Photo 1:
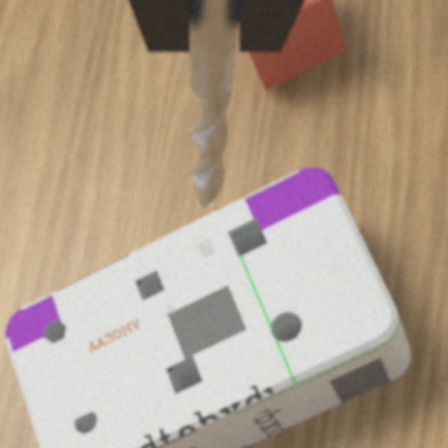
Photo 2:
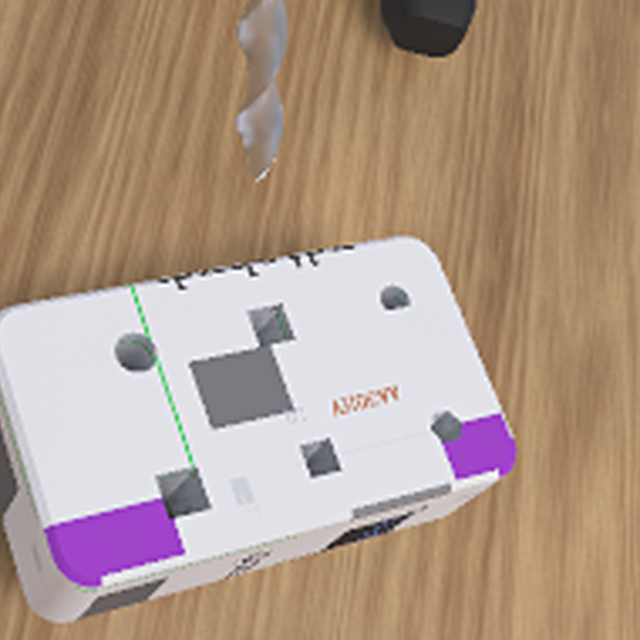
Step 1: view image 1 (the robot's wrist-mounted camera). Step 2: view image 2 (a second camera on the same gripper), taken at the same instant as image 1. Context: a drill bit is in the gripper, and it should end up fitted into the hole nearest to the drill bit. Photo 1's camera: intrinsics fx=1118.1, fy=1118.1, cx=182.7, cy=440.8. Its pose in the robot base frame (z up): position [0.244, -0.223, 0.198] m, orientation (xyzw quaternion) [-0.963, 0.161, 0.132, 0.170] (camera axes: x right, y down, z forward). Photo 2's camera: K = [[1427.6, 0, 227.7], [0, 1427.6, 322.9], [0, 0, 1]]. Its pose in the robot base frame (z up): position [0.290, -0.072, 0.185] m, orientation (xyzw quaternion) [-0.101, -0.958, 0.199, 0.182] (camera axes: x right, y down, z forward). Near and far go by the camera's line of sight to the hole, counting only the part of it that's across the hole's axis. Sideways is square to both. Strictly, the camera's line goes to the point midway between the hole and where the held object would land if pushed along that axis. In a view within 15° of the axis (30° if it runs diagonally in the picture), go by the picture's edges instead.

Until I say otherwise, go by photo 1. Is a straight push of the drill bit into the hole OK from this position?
Not yet. Tilt the drill bit's upper end 12° to the left and 15° away from the viewer, pivoting on its lower end. Then slide it straight in.
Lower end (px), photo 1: (205, 190)
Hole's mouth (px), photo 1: (286, 326)
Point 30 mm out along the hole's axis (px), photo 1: (241, 252)
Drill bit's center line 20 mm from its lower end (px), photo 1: (208, 125)
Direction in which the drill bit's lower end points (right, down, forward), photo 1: [0.00, 0.17, 0.99]
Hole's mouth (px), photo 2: (136, 352)
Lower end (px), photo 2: (257, 161)
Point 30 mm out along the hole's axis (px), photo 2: (203, 247)
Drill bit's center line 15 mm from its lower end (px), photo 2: (260, 56)
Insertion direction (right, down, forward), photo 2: [-0.31, 0.42, 0.85]
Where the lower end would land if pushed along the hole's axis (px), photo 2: (135, 352)
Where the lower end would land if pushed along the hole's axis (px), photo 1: (286, 326)
